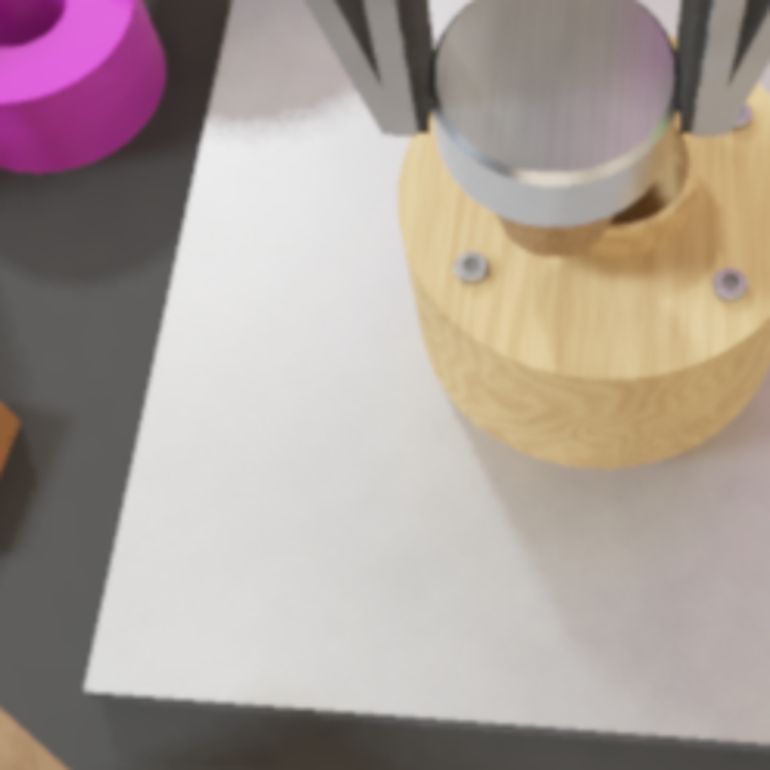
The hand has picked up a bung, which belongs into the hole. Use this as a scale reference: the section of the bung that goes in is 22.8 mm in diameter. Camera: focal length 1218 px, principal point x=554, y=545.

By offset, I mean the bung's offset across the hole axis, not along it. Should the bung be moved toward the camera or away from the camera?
away from the camera
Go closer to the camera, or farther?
Farther.
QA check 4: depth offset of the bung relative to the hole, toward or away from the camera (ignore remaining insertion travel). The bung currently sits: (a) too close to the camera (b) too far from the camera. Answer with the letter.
a
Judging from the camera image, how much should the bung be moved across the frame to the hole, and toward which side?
8.7 mm toward the right
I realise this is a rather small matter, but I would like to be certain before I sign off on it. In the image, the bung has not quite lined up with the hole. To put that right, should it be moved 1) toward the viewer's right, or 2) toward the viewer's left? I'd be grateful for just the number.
1
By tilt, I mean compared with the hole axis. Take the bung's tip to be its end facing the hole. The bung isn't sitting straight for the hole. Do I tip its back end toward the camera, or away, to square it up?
Away
